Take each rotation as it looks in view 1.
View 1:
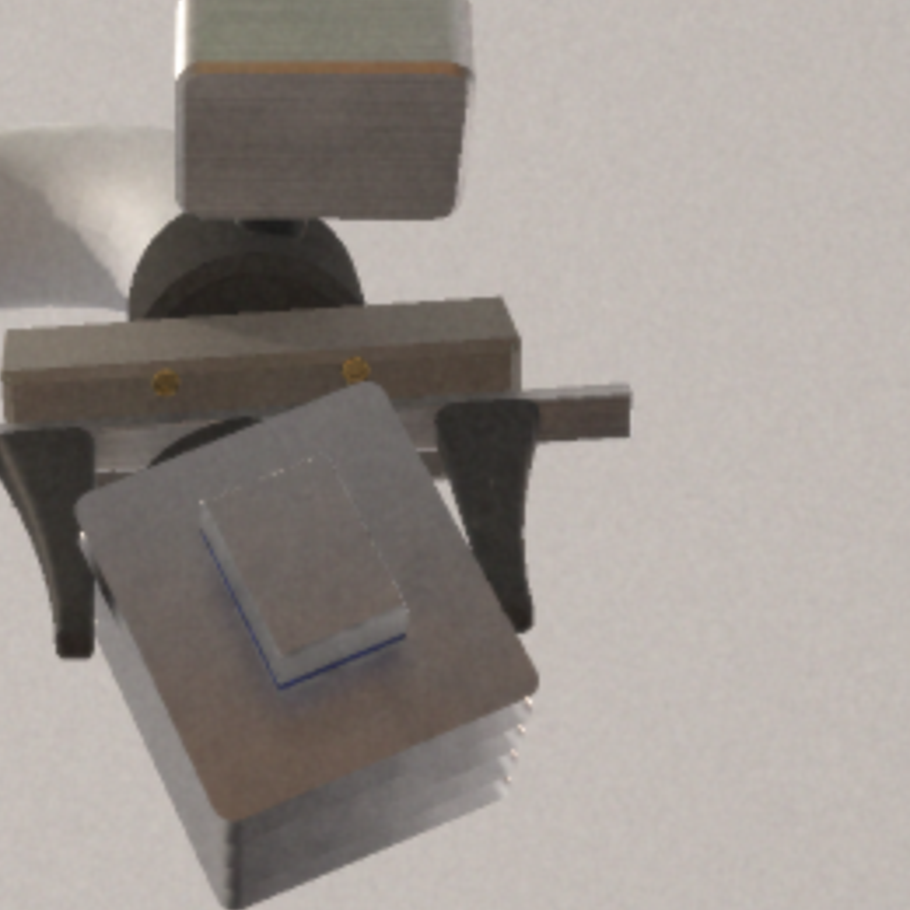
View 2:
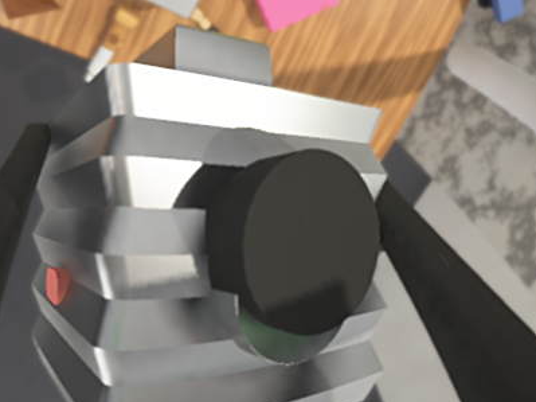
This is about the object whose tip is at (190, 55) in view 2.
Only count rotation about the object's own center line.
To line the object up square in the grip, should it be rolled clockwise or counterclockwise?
Clockwise
